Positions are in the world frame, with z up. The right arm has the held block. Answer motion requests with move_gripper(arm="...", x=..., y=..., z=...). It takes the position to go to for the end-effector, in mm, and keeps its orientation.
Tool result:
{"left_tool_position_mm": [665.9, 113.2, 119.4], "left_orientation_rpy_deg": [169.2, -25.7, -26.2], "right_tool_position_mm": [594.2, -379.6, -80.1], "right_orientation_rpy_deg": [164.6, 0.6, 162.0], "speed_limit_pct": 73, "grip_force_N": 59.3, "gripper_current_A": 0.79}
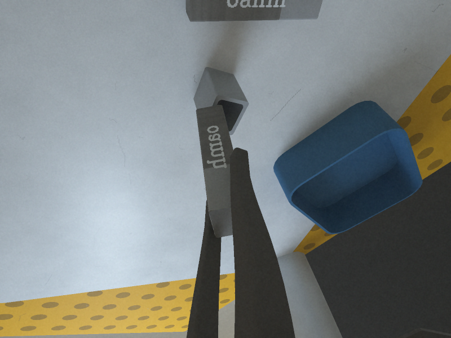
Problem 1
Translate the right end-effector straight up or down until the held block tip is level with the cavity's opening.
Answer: move_gripper(arm="right", x=594.2, y=-379.6, z=-84.3)
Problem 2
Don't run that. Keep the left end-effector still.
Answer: move_gripper(arm="left", x=665.9, y=113.2, z=119.4)
